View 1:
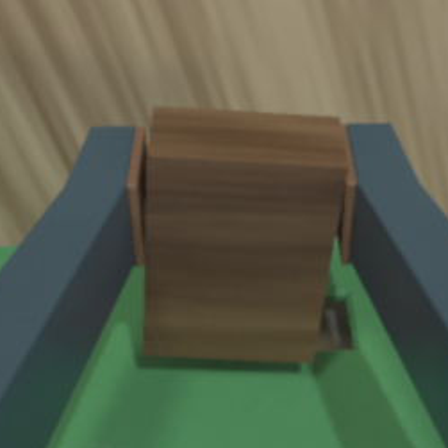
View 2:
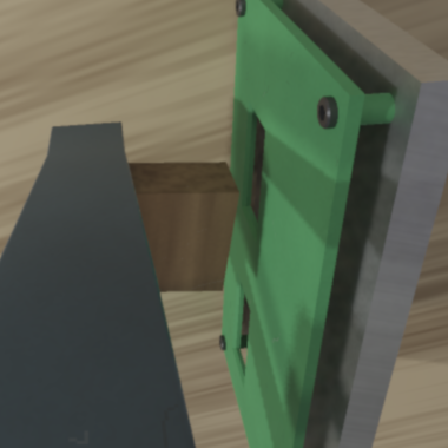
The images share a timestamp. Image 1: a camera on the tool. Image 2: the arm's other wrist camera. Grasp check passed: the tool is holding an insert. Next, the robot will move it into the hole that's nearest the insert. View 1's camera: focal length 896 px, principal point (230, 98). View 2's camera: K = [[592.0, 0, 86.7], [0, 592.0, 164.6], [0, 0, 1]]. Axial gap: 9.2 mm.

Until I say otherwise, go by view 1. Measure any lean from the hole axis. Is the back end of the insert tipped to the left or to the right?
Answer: right
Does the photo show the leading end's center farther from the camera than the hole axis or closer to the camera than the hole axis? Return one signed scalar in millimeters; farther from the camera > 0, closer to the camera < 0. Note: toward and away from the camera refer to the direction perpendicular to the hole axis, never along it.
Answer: -11.2
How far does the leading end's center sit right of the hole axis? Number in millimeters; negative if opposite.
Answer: -8.6
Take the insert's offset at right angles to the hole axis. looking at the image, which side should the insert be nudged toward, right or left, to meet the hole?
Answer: right
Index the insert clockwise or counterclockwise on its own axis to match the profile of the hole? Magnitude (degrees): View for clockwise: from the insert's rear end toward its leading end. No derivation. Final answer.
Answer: Counterclockwise, 1.0 deg
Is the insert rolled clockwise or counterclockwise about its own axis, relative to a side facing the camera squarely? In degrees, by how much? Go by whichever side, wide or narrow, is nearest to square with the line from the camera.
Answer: Counterclockwise, 4.1 deg
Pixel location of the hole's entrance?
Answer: (271, 320)
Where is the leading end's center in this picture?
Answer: (228, 330)
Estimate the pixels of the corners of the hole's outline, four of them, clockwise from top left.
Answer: (194, 296), (345, 292), (354, 346), (192, 350)
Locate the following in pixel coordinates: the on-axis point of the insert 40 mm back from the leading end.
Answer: (244, 163)
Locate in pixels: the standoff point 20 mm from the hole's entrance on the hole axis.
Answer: (272, 246)
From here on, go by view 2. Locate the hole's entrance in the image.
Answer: (252, 172)
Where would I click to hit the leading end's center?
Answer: (224, 227)
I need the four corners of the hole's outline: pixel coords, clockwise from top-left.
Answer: (249, 105), (264, 132), (255, 238), (242, 206)
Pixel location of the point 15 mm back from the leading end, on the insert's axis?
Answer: (165, 228)
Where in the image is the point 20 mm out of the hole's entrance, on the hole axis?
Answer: (176, 178)
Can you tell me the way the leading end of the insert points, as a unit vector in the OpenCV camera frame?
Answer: [1.00, -0.01, 0.03]
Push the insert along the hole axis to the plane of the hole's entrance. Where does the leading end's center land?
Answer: (260, 224)
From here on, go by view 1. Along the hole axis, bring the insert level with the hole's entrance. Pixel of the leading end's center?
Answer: (228, 363)
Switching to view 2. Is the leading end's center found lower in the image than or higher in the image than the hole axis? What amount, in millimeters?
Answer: Lower, 13.6 mm
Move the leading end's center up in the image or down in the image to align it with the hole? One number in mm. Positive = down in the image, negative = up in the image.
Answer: -13.6
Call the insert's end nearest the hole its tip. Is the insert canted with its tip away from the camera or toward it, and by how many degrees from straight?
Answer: Tip away from the camera, 3.7°
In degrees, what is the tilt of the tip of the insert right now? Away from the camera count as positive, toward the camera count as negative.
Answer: +3.7°
